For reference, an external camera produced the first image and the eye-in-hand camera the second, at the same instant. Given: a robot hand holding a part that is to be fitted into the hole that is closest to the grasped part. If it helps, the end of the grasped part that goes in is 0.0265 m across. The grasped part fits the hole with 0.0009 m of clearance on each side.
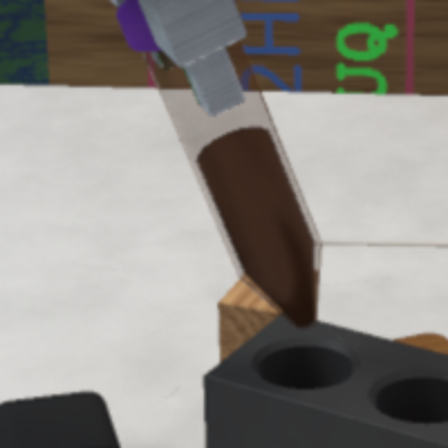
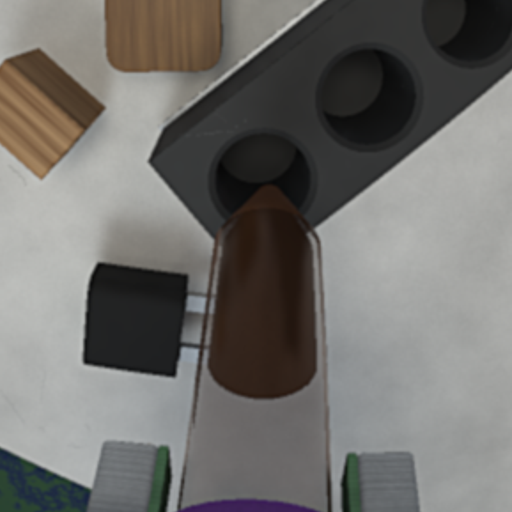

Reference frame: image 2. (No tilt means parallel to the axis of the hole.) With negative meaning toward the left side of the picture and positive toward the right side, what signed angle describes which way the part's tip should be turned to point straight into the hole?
-7.0°
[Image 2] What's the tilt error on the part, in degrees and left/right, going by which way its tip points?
7.0° right
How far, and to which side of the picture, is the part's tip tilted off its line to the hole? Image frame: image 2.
7.0° to the right
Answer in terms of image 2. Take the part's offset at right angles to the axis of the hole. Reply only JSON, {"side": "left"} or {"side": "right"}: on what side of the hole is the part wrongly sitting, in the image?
{"side": "right"}
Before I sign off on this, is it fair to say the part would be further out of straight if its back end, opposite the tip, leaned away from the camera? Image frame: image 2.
Yes
